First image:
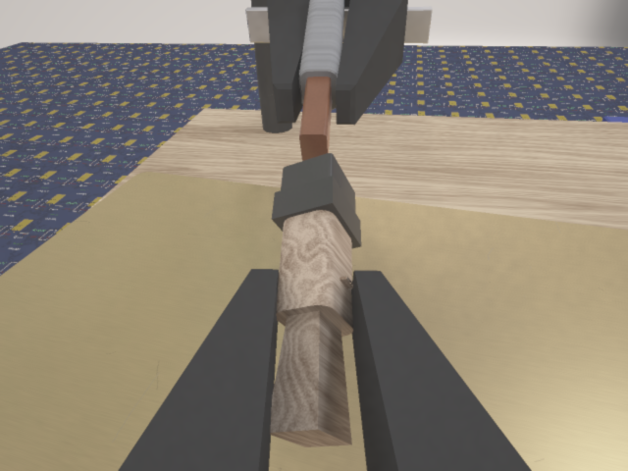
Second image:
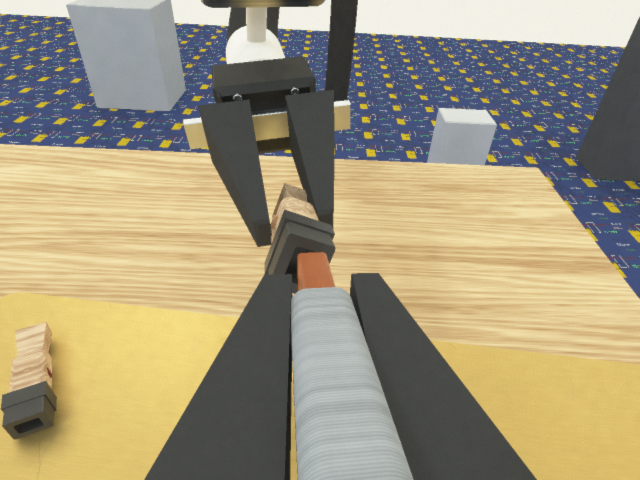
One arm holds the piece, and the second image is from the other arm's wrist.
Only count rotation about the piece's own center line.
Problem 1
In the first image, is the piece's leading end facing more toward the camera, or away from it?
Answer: away

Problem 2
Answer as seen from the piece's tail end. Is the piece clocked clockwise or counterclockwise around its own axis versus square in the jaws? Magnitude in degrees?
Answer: counterclockwise, 28 degrees
